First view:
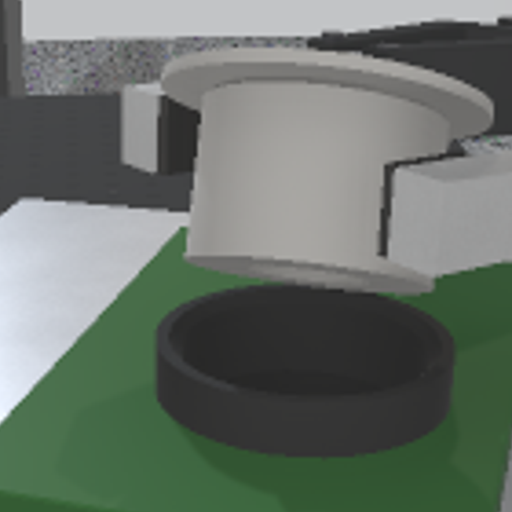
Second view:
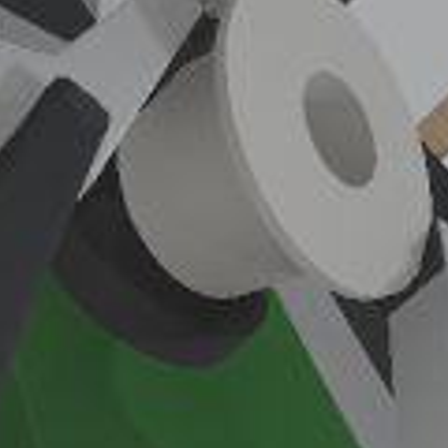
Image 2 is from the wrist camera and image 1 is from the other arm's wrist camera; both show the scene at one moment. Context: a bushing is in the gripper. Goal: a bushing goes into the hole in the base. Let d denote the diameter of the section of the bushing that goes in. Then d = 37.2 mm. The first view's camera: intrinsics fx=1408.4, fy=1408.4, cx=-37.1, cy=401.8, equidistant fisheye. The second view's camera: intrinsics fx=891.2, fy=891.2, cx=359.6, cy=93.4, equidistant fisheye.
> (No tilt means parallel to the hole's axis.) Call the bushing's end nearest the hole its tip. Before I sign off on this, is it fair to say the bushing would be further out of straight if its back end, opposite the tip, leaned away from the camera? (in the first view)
Yes
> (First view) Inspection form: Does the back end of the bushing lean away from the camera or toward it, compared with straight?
The back end leans 25.6° away from the camera.
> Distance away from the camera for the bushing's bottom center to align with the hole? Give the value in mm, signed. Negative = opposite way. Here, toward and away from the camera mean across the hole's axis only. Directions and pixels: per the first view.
0.1
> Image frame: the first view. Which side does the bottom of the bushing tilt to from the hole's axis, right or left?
left
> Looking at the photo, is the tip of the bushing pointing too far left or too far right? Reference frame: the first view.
It's pointing too far left.
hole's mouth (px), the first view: (305, 337)
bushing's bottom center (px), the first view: (308, 275)
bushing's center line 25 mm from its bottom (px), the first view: (326, 109)
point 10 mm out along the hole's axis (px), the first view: (308, 274)
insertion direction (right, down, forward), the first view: [0.06, 0.90, 0.43]
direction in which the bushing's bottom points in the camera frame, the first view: [-0.13, 0.99, 0.03]
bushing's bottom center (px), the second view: (203, 186)
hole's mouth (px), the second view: (165, 226)
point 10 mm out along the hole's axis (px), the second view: (203, 186)
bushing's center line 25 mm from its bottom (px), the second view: (326, 134)
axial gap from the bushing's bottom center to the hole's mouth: 10.0 mm
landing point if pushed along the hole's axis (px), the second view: (164, 226)
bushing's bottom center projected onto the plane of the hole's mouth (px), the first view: (306, 337)
